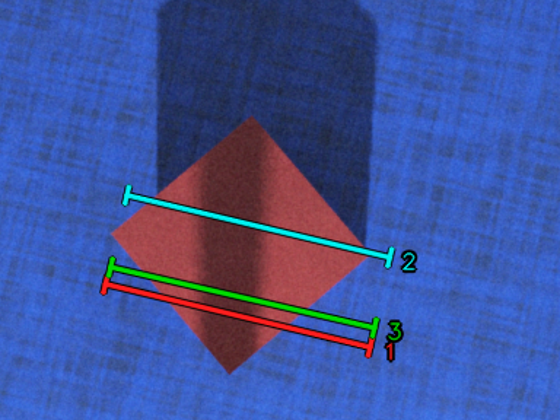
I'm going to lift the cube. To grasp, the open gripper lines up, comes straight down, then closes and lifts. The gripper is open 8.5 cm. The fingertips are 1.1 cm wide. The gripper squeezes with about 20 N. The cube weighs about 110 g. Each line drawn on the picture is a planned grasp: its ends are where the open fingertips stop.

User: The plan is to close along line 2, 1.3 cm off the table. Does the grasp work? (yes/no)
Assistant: yes
